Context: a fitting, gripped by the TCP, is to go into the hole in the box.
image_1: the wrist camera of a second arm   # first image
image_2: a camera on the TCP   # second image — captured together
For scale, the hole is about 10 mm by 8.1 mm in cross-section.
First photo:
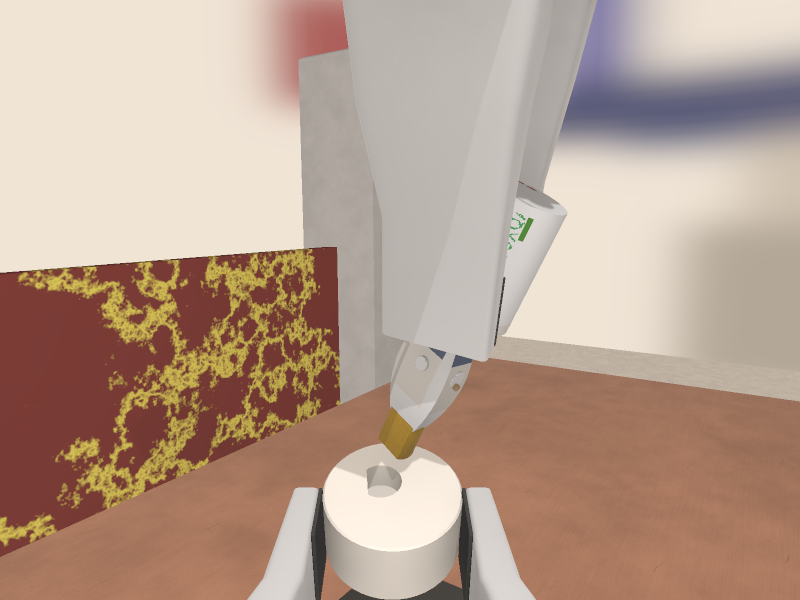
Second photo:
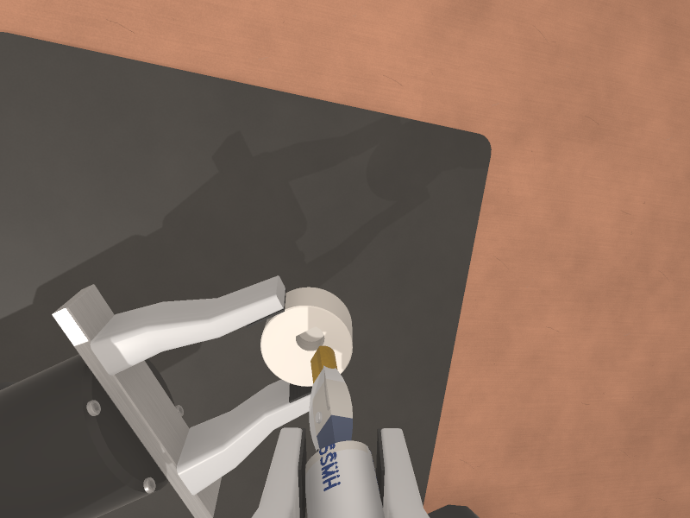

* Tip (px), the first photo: (394, 446)
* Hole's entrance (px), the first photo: (380, 480)
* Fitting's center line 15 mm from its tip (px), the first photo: (417, 396)
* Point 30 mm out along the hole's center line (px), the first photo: (380, 375)
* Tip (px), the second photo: (321, 354)
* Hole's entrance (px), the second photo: (310, 338)
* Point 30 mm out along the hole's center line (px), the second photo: (302, 389)
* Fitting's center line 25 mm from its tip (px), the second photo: (330, 419)
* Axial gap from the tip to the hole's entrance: 7.8 mm
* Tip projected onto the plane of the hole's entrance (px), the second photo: (322, 342)
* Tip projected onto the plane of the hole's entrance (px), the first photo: (394, 470)
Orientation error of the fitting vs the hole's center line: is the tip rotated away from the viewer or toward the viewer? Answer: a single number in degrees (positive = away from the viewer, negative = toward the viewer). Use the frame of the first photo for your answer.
-1
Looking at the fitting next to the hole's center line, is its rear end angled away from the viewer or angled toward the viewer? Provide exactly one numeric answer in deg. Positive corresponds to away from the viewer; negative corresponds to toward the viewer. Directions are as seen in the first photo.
+1
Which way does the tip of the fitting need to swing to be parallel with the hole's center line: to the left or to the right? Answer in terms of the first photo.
Right
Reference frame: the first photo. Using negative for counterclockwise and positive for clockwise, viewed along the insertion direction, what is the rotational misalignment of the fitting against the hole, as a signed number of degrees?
-36°
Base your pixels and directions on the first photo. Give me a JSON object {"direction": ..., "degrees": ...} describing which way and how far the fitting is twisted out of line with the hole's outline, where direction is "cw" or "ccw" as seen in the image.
{"direction": "ccw", "degrees": 36}
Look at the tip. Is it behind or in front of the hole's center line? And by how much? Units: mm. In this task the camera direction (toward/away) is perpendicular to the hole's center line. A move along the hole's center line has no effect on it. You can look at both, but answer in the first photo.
3.2 mm behind
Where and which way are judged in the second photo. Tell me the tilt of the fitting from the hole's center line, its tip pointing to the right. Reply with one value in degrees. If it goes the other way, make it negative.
-11
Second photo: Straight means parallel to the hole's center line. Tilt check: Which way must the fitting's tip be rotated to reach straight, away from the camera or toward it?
The tip must be rotated 16° away from the camera.
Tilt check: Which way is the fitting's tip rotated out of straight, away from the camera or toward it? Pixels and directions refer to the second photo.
The tip is rotated 16° toward the camera.
